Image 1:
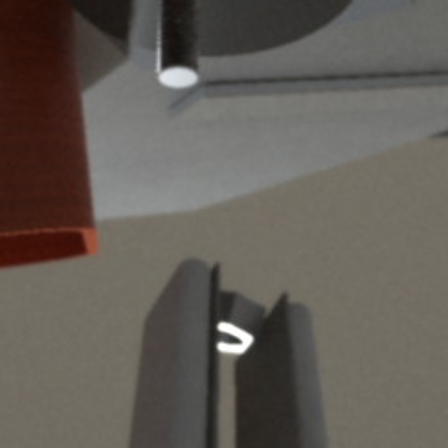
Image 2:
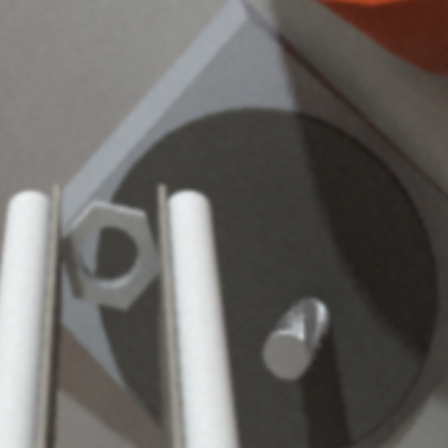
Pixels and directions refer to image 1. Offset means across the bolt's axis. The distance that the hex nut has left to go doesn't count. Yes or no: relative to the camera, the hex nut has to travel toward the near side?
Yes

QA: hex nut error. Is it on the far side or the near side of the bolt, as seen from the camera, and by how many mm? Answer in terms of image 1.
Far side, 20.5 mm

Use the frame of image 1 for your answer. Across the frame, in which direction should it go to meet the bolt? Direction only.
left

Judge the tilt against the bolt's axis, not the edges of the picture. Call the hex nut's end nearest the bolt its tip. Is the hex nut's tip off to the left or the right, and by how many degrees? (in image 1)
The right, 16°

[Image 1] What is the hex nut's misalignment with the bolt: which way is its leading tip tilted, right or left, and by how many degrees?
Right, 16 degrees

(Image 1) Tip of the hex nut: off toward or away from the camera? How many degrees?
Away, 6°

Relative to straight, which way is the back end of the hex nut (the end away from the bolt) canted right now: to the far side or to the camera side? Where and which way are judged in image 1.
Camera side
